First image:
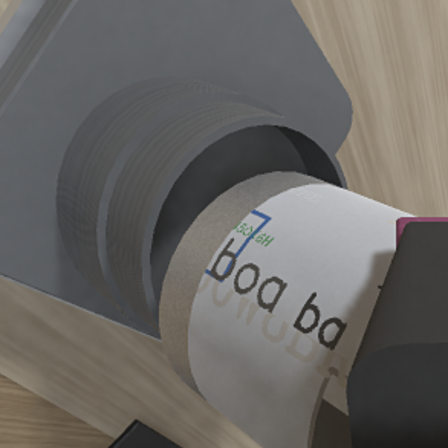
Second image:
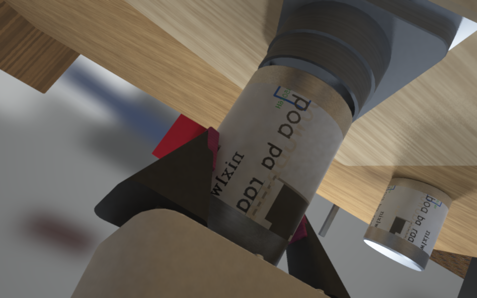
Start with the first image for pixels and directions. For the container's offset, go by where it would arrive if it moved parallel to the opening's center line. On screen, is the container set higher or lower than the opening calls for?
lower

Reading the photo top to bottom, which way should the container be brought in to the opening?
Toward the top

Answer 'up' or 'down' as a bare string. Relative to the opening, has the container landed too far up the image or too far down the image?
down
